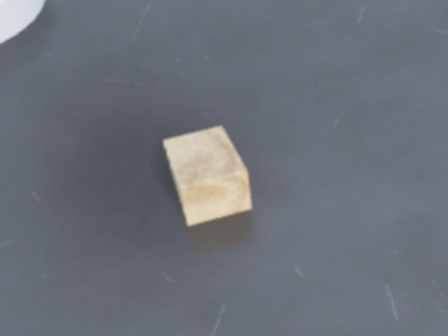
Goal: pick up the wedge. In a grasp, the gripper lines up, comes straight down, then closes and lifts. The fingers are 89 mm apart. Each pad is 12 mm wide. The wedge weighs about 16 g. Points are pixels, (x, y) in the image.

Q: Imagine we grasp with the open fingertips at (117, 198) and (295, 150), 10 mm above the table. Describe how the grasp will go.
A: It's held firmly, and lifts cleanly.
